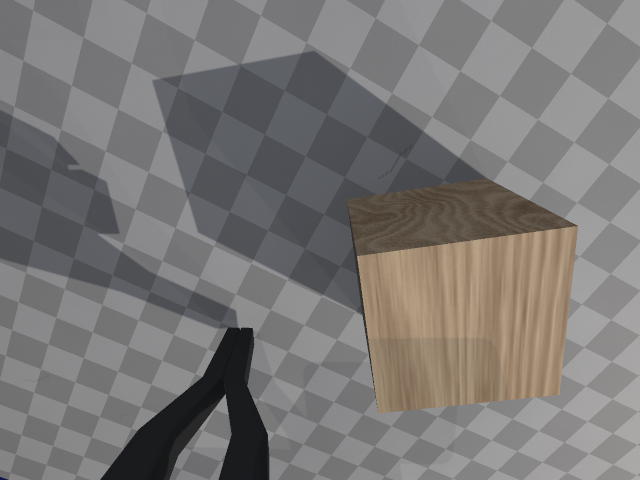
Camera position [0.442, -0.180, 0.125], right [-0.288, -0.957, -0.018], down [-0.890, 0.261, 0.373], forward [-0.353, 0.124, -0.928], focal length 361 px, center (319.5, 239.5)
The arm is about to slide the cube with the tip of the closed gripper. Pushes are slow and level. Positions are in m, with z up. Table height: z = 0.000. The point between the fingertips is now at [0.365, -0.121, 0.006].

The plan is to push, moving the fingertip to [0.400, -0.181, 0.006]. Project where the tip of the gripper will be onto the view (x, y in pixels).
[366, 218]

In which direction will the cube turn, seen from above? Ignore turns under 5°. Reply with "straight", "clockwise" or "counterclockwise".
clockwise
